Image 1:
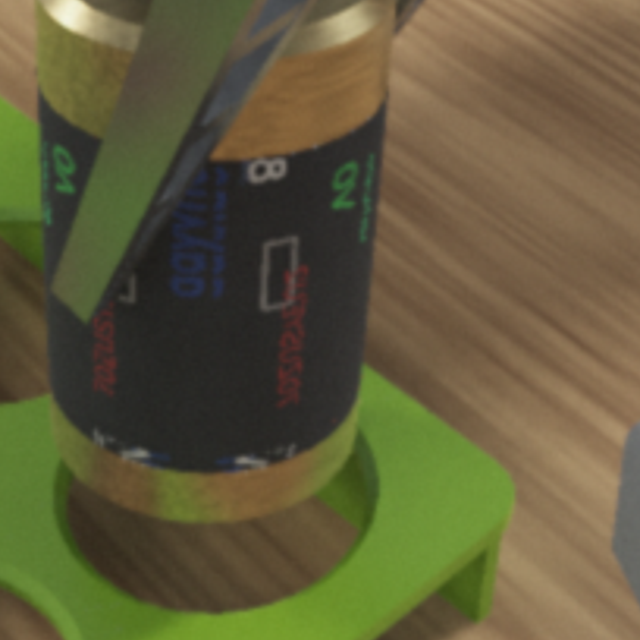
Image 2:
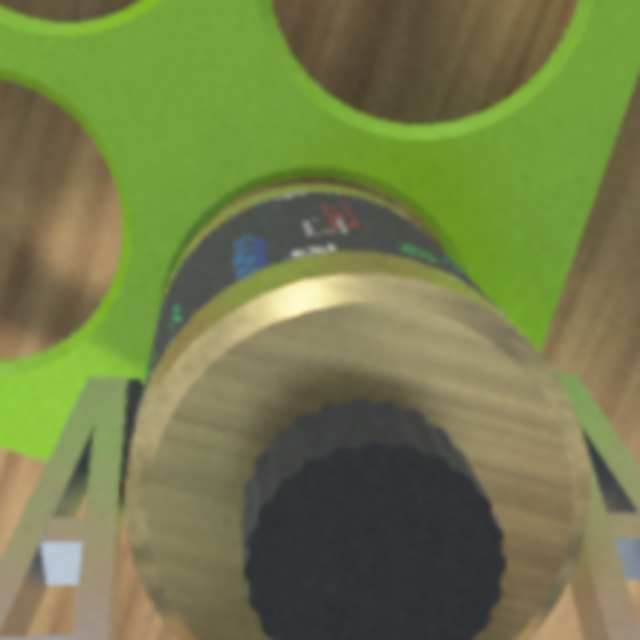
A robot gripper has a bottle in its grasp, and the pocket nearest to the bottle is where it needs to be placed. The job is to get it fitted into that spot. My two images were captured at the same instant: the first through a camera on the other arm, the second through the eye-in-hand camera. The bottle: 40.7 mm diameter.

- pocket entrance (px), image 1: (215,483)
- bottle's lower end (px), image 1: (203,427)
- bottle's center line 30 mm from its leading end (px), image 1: (208,241)
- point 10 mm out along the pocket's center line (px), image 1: (212,435)
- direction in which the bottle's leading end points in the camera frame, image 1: [-0.01, 0.84, 0.55]
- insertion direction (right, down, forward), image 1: [0.06, 0.76, 0.64]
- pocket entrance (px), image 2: (315,327)
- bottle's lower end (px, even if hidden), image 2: (309,334)
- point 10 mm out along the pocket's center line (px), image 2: (309,344)
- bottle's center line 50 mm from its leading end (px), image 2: (342,449)
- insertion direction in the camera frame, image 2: [0.14, -0.26, 0.96]
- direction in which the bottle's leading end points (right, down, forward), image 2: [-0.01, -0.25, 0.97]
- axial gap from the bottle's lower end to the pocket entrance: 11 mm
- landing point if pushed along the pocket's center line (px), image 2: (315,316)
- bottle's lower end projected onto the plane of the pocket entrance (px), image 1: (206,479)
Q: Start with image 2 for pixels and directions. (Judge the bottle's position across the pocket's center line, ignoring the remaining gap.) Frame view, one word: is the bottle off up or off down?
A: up
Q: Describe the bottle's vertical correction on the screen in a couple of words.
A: Move it down
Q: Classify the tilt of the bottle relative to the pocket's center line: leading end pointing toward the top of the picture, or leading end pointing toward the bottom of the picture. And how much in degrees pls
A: down, 1 degree
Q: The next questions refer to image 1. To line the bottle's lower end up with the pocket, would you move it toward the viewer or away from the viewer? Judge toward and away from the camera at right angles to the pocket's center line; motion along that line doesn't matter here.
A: toward
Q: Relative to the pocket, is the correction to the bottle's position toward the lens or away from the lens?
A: Toward the lens
